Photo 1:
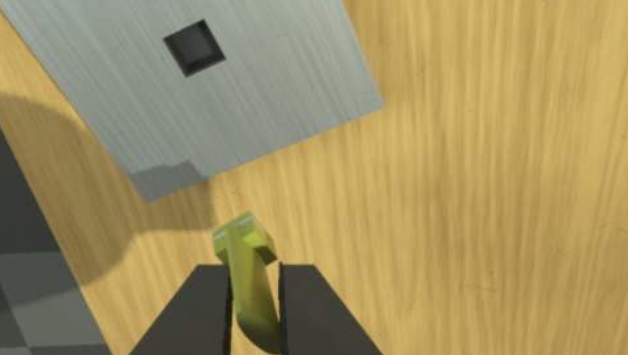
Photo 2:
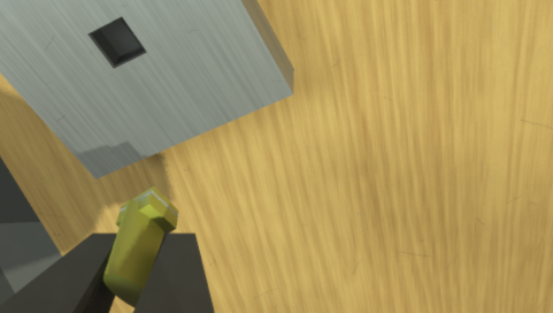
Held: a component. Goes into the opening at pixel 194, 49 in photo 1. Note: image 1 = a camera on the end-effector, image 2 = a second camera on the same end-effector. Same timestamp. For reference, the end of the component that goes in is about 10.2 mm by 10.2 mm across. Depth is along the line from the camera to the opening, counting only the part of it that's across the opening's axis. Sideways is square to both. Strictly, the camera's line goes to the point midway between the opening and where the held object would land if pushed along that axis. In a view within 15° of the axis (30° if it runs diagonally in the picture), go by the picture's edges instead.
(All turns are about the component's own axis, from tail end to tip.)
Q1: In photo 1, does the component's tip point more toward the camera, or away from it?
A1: away

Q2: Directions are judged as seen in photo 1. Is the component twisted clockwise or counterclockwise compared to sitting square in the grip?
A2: counterclockwise
